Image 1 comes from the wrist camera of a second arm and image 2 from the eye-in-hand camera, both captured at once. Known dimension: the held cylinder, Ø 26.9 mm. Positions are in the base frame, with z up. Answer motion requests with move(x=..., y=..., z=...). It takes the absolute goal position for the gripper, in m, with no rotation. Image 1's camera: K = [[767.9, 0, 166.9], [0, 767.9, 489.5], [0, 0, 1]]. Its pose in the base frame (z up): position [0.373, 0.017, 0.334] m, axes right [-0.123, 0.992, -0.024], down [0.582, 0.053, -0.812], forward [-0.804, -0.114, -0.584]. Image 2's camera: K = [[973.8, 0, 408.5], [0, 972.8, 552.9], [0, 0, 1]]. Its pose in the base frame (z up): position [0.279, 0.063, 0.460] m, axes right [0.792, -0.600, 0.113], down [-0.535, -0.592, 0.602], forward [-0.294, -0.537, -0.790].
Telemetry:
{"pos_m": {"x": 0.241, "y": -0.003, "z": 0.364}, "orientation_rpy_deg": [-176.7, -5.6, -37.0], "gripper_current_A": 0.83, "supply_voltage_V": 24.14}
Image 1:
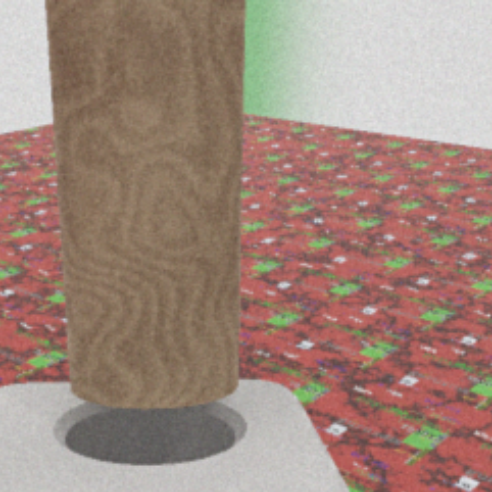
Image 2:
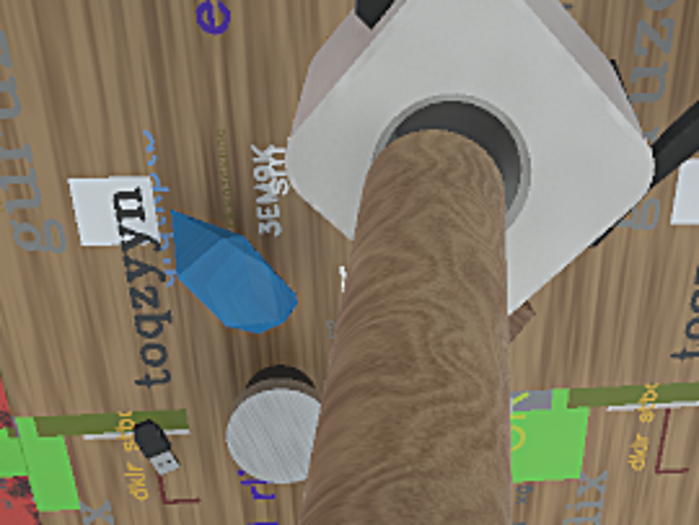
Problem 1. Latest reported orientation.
[-176.7, -5.6, -37.0]

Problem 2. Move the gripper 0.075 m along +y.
move(x=0.241, y=0.072, z=0.364)
